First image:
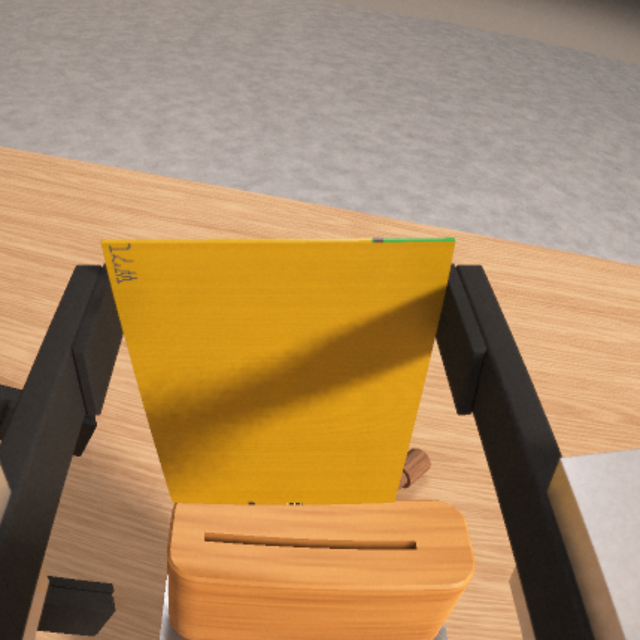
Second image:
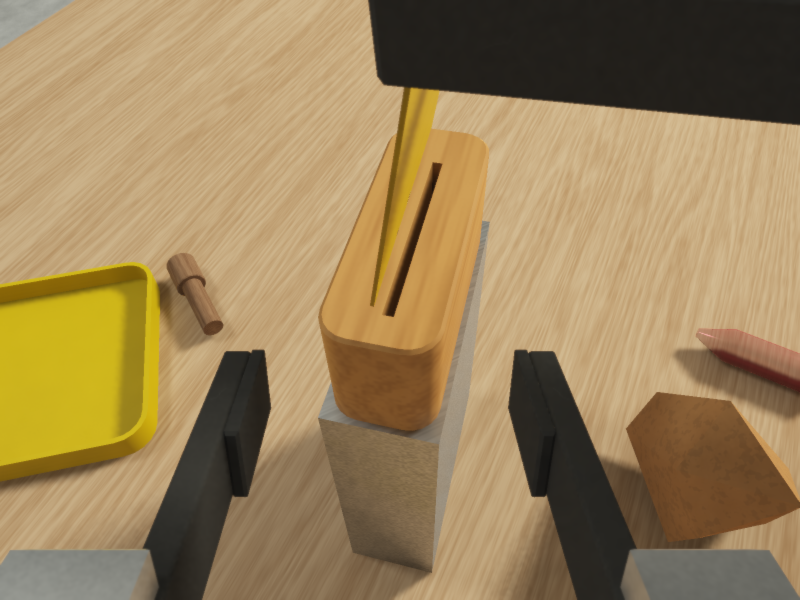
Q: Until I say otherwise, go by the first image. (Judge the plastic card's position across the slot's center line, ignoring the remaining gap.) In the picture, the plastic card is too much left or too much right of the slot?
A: Too much left
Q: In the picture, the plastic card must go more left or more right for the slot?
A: More right
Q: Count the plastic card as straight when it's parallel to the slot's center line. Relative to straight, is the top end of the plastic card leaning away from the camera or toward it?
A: It leans 11 degrees toward the camera.
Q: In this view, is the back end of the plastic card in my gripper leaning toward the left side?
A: Yes
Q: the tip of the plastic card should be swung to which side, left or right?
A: left
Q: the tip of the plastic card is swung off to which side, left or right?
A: right
